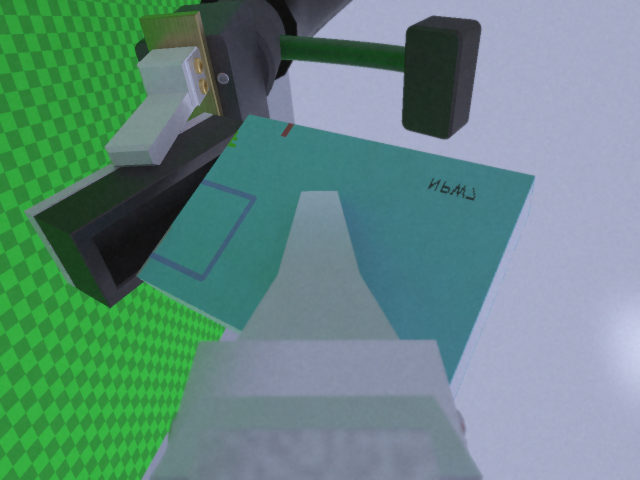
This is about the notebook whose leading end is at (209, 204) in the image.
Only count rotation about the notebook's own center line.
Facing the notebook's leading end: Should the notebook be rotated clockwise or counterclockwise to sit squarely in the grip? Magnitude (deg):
Counterclockwise, 31 degrees
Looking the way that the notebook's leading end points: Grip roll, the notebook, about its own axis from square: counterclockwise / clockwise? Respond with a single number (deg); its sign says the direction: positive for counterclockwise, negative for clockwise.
31
